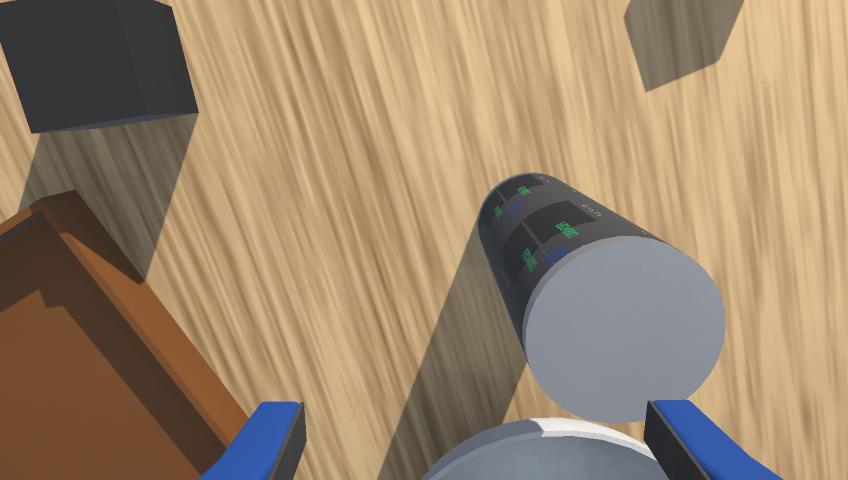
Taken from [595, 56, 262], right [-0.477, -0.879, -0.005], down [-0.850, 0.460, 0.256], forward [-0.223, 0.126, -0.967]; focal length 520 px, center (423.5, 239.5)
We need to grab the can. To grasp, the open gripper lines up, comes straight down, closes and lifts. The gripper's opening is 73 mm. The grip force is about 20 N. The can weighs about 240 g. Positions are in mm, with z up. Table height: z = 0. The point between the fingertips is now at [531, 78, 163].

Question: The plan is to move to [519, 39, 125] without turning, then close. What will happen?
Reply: It's held firmly, and lifts cleanly.
